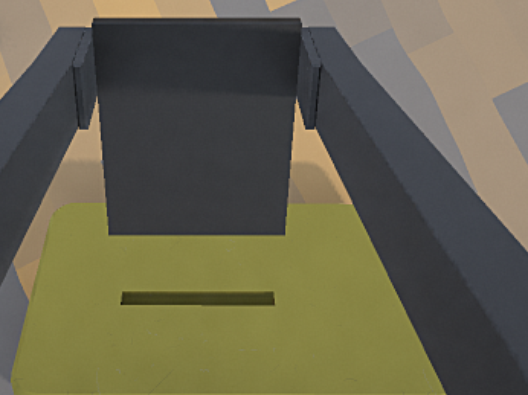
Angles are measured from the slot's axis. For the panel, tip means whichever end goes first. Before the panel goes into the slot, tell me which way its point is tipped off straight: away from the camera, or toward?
Toward

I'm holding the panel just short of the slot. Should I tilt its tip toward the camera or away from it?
Away from the camera.

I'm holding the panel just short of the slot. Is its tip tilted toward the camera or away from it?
Toward the camera.

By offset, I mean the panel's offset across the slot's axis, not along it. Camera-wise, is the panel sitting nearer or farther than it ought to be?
nearer

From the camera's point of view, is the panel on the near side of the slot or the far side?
The near side.

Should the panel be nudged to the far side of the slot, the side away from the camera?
Yes
